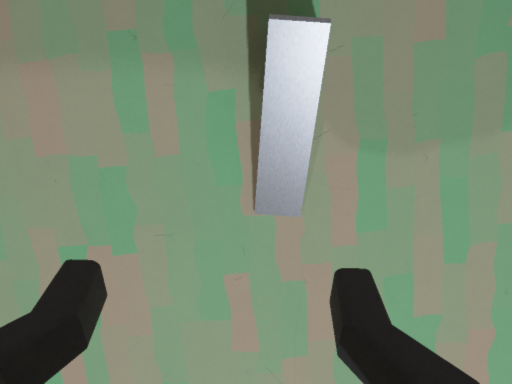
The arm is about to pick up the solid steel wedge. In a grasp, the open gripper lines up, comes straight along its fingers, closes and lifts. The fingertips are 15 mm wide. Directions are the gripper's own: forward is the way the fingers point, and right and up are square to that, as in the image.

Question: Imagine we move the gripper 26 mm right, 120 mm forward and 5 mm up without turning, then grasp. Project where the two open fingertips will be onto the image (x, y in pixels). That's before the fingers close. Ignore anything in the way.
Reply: (231, 87) and (358, 91)

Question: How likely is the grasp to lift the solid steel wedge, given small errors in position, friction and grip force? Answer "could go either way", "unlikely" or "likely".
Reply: could go either way
